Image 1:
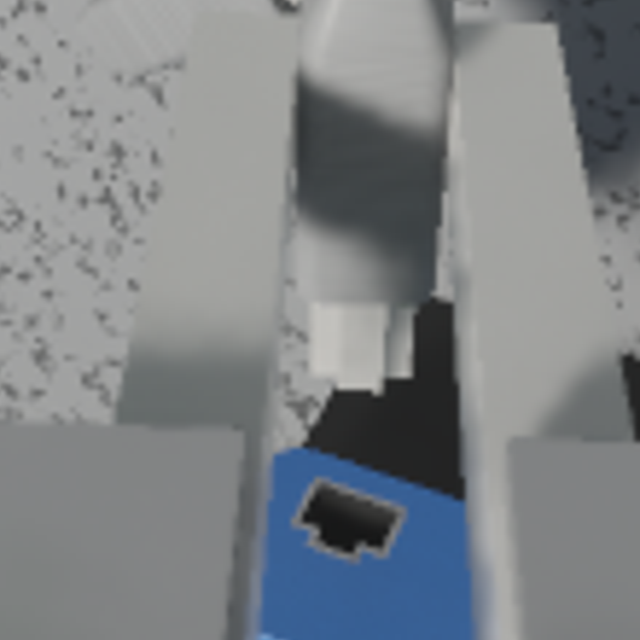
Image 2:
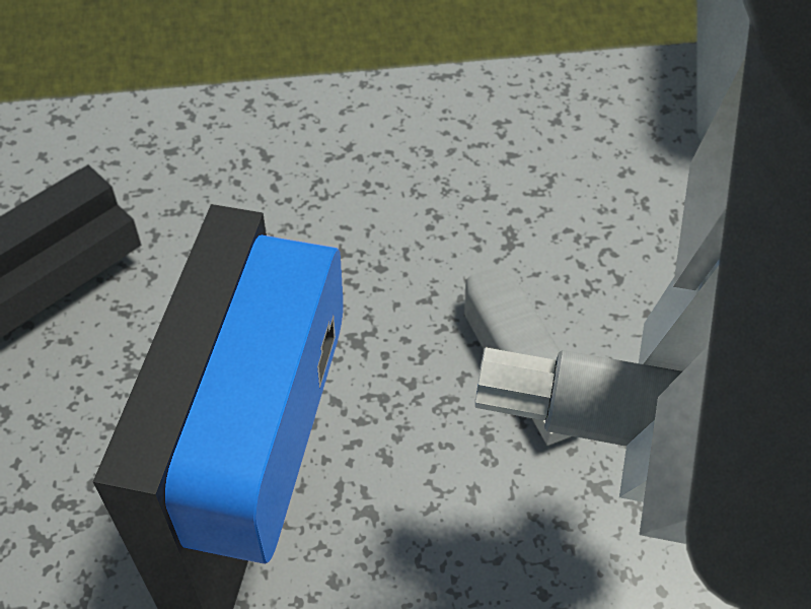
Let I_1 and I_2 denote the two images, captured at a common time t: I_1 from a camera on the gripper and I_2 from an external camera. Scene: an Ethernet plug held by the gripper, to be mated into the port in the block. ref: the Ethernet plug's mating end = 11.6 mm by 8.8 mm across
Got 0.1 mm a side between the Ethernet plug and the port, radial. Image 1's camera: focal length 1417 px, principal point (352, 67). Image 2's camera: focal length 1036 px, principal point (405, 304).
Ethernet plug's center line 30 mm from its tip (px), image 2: (624, 404)
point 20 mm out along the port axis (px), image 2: (418, 367)
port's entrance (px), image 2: (326, 351)
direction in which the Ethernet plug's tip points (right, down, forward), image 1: [-0.03, 0.83, 0.56]
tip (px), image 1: (360, 357)
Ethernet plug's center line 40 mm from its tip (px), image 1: (373, 82)
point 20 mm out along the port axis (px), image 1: (354, 413)
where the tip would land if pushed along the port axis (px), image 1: (351, 535)
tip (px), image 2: (479, 377)
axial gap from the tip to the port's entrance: 33.2 mm
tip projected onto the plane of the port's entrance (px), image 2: (324, 349)

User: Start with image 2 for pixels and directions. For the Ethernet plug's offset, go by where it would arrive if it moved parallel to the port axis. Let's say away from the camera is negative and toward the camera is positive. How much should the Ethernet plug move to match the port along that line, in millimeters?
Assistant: -3.1 mm

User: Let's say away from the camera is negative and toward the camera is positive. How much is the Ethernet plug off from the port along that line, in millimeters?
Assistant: +3.1 mm

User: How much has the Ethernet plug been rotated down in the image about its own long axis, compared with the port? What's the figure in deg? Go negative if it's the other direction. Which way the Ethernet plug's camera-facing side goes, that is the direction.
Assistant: 21
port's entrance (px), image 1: (349, 516)

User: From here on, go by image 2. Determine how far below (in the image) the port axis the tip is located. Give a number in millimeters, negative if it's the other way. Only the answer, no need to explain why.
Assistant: -0.3

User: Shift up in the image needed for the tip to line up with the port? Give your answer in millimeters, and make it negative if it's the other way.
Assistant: -0.3

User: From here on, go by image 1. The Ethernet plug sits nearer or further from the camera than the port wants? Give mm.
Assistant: Nearer, 3.1 mm.

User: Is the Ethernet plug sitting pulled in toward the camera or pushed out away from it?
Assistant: Pulled in toward the camera, 3.1 mm.

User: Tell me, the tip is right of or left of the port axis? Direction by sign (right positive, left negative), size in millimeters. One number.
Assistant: 0.4
